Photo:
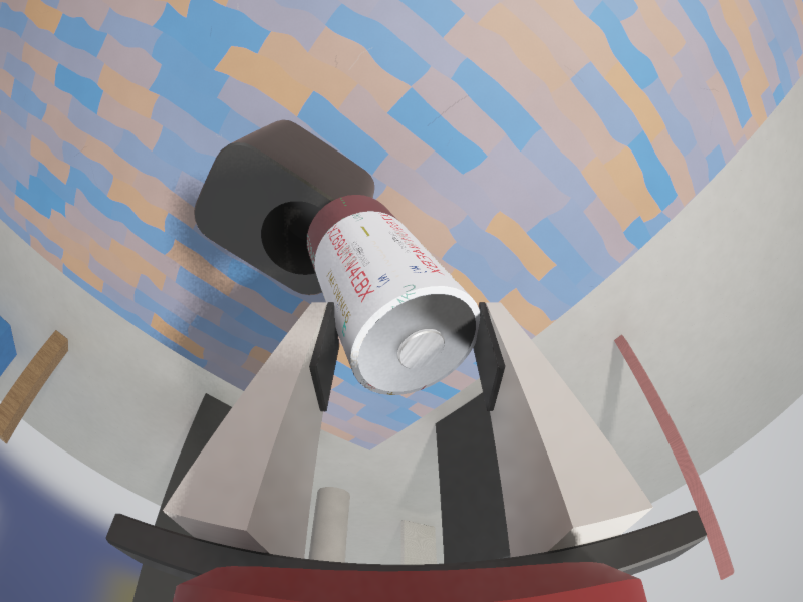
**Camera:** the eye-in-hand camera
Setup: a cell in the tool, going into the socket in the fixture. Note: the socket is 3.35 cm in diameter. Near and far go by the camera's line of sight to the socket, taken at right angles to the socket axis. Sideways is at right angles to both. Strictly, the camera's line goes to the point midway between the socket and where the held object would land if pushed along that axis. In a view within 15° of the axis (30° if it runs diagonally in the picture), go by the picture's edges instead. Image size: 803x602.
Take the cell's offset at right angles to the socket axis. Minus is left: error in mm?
18.2 mm
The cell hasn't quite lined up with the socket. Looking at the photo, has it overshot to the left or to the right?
It has overshot to the right.
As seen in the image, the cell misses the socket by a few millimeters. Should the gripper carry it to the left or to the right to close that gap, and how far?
To the left, 18.2 mm
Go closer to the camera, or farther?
Farther.
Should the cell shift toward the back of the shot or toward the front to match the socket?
Toward the back
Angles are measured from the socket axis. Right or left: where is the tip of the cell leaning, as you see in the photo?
left
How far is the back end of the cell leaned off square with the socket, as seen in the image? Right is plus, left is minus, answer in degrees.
19°
